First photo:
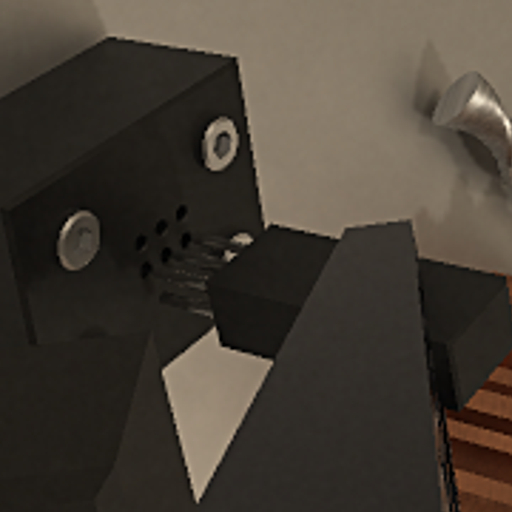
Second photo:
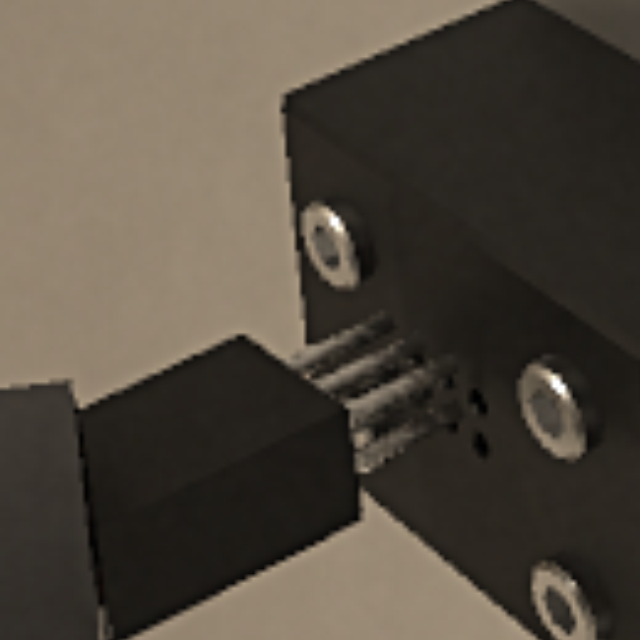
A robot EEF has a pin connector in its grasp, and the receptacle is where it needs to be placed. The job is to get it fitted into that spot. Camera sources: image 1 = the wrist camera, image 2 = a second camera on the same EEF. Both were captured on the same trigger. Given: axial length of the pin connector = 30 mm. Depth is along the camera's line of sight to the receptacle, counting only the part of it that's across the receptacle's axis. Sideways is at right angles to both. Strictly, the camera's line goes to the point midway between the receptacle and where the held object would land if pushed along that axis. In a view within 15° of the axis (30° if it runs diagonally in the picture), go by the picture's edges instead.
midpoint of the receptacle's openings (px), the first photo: (164, 241)
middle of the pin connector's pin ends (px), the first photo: (179, 267)
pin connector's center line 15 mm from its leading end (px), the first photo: (325, 303)
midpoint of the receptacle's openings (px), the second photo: (446, 398)
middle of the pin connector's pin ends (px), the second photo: (423, 365)
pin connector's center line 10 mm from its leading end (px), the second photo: (248, 451)
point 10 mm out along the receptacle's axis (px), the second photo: (273, 484)
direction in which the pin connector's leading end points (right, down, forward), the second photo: [0.84, -0.31, 0.44]
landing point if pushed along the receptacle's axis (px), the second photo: (440, 356)
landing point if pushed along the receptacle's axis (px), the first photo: (170, 265)
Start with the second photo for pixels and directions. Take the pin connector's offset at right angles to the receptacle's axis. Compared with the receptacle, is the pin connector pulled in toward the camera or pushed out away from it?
Pulled in
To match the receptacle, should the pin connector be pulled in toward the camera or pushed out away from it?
Pushed out
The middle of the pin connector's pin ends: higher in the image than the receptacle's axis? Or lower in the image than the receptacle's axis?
higher
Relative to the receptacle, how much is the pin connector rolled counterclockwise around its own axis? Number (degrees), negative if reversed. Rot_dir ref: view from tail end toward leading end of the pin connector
4
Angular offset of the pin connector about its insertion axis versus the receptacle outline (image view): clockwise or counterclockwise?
counterclockwise
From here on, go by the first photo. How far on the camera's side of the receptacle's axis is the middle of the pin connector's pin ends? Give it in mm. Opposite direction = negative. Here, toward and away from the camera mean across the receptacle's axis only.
-2
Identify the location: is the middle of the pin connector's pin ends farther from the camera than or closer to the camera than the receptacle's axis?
farther
